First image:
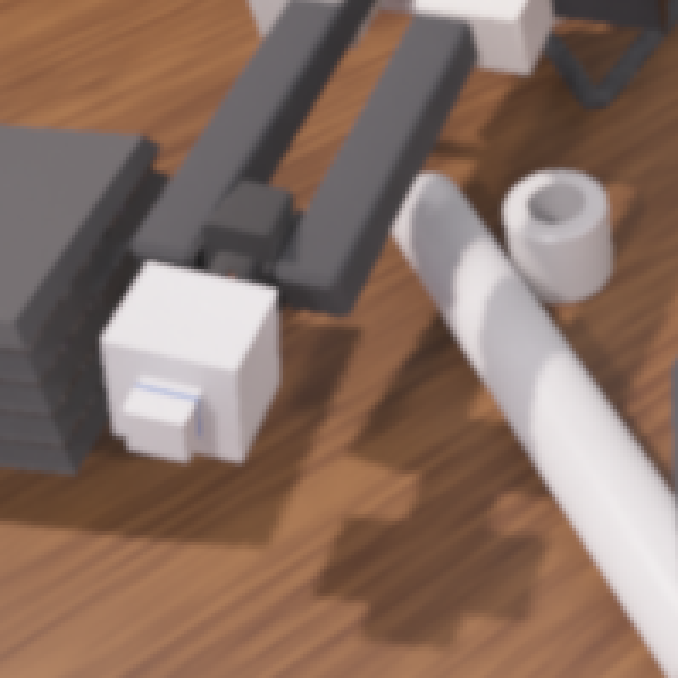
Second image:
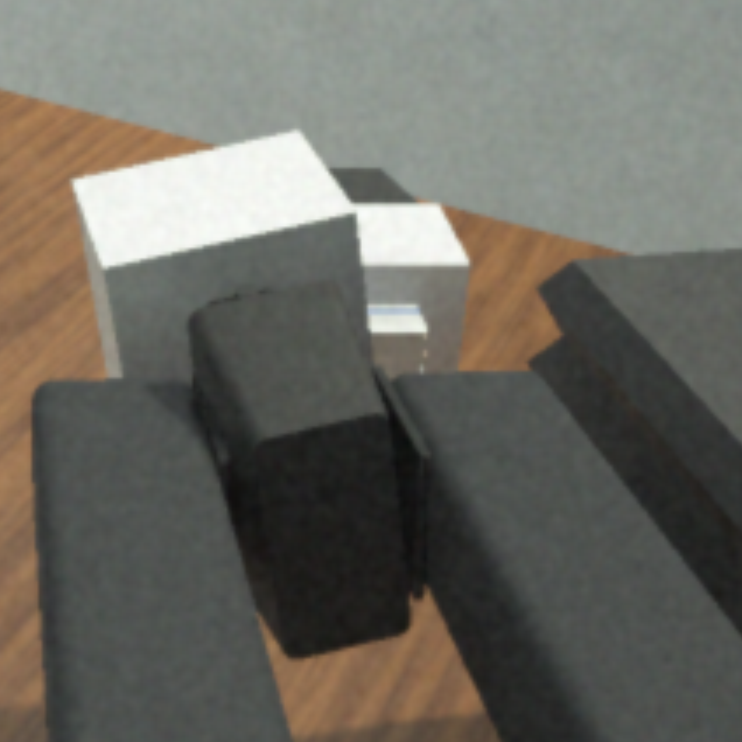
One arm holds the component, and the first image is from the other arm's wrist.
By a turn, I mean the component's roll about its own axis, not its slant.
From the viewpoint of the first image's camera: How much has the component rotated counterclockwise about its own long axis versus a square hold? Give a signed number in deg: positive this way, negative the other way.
-10
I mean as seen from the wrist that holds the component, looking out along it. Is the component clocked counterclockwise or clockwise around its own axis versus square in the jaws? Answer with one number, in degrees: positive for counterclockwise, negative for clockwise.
+10
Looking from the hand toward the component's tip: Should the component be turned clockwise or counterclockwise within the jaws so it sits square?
clockwise
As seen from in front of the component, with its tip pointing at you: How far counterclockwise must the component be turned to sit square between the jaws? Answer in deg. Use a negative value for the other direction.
+10
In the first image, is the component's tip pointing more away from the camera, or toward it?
toward
